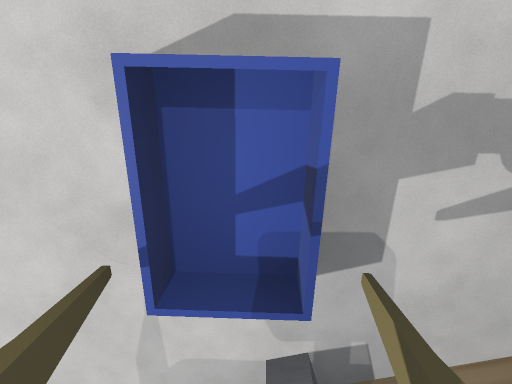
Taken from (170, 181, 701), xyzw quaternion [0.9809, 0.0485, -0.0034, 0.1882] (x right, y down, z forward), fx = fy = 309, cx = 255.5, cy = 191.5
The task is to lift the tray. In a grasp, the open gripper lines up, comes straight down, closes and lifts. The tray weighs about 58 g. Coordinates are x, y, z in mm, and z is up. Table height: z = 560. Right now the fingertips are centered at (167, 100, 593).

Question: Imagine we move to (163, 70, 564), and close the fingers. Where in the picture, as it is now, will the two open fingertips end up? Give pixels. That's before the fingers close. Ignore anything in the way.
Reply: (132, 283) and (326, 289)

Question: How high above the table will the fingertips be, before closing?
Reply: 4 mm

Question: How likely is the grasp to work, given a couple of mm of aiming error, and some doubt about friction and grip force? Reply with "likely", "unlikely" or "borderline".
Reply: borderline

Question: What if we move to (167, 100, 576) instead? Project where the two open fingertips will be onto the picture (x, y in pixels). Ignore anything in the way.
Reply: (127, 248) and (351, 254)

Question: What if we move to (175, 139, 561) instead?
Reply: (152, 164) and (376, 170)

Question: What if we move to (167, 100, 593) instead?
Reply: (111, 269) and (361, 277)

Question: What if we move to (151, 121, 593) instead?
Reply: (68, 223) and (335, 230)

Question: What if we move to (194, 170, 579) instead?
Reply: (185, 103) and (464, 109)
